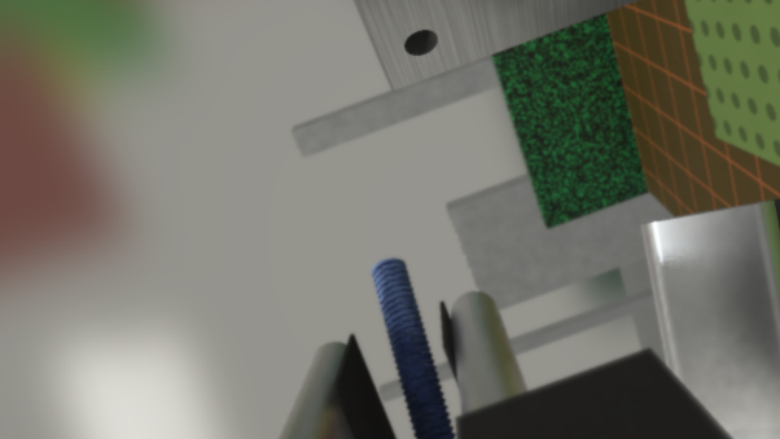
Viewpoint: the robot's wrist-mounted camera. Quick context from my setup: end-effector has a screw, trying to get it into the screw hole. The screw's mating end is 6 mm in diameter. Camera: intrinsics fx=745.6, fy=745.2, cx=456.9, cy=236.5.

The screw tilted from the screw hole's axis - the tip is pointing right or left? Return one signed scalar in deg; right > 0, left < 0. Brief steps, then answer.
Tip at [388, 267]
20 mm back along its center line: [418, 377]
If it were straight, that would be at [421, 379]
The difference has a component of 1.1 px left
At about 6.61 px/mm, that's 1.1 / 6.61 = 0.2 mm
Its back end leans asin(0.2 / 20) = 1° that way, so its tip points right
Answer: +1
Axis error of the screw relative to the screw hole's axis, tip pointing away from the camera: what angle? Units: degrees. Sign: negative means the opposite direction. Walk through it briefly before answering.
Tip at [388, 267]
20 mm back along its center line: [418, 377]
If it were straight, that would be at [421, 379]
The difference has a component of 2.7 px towards the camera
At about 2.09 px/mm, that's 2.7 / 2.09 = 1.3 mm
Its back end leans asin(1.3 / 20) = 4° that way, so its tip points away from the camera
Answer: +4
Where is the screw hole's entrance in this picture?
[421, 43]
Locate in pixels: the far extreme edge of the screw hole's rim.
[424, 54]
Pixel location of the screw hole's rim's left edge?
[404, 48]
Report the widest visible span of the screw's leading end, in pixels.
35 px
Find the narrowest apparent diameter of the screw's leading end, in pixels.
17 px
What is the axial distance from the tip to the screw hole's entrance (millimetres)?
44.6 mm
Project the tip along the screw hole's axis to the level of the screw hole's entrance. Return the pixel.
[329, 67]
